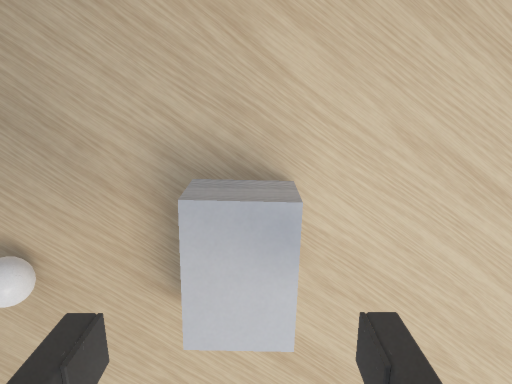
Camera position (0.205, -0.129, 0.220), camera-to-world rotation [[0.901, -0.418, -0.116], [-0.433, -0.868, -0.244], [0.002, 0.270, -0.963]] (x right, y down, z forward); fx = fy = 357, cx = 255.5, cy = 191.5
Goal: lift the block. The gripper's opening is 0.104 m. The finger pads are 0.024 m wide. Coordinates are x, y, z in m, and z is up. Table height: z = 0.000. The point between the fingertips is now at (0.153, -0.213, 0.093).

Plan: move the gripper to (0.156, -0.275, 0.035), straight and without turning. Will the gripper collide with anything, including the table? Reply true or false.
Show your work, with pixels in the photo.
Path of the gripper's tip: (232, 336) to (287, 350)
Height above the table: 0.093 m to 0.035 m
After 0.070 m, a finger hits the block at (189, 342).
Answer: true
